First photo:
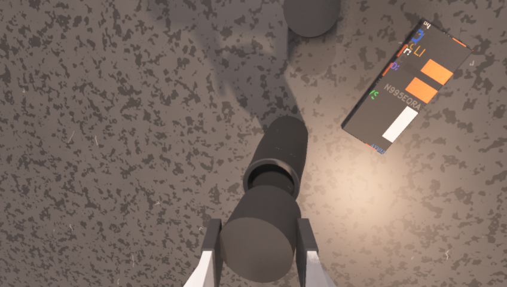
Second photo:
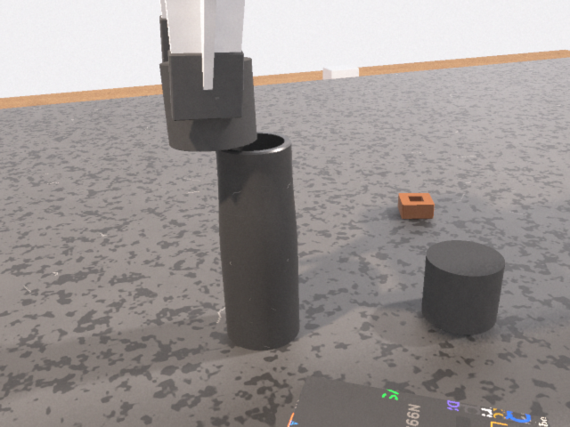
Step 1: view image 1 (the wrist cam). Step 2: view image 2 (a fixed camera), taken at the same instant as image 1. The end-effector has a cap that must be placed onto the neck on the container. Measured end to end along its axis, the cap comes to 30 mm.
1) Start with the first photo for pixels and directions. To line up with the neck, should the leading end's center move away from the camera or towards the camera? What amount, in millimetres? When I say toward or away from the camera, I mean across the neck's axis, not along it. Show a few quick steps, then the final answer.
The first photo: leading end at (269, 213), neck at (270, 185)
The second photo: leading end at (213, 141), neck at (253, 141)
Let g be the gap along the axis, d the offset away from the first photo's camera, and s the offset to the right in the first photo
s ≈ 3.7 mm
In the first photo it looks 14.1 mm out along the axis: 0.48 g + 0.88 d - 0.02 s = 14.1
In the second photo it looks 0.9 mm out along the axis: 0.96 g + 0.02 d - 0.28 s = 0.9
Solving: g = 1.7 mm, d = 15.2 mm
Answer: 15.2 mm towards
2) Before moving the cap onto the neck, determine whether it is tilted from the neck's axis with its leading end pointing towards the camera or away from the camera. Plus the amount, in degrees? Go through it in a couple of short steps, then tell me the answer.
If it were straight, the cap would be seen about 34° from end-on
It's seen about 35° from end-on
Its back end leans 35 - 34 = 1° away from the camera, so its leading end points towards the camera
Answer: 1° towards
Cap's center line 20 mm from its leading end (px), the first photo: (260, 236)
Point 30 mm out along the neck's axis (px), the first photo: (259, 218)
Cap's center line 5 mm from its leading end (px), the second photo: (212, 128)
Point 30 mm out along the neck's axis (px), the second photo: (249, 63)
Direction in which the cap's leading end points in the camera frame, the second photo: [0.05, 0.93, 0.35]
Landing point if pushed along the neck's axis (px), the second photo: (213, 145)
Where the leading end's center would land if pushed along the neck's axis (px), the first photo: (269, 211)
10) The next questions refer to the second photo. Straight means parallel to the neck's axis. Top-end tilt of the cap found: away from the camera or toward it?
The top end is tilted 3° away from the camera.
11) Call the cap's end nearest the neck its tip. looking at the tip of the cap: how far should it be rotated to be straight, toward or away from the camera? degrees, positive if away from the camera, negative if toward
+3°
